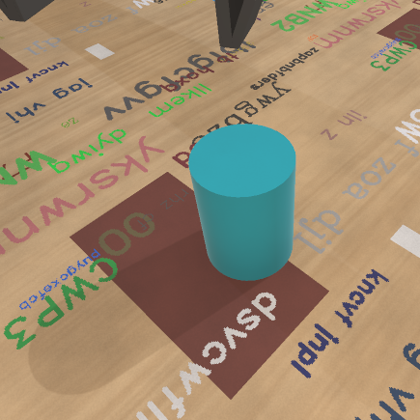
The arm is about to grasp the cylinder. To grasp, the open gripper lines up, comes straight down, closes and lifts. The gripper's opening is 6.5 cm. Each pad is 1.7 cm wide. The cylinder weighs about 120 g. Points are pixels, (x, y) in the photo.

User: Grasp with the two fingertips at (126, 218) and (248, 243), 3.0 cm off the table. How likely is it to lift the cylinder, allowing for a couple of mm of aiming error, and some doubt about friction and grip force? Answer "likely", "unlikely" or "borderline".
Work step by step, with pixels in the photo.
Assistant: Way in: a finger hits the cylinder at (244, 197).
Answer: unlikely
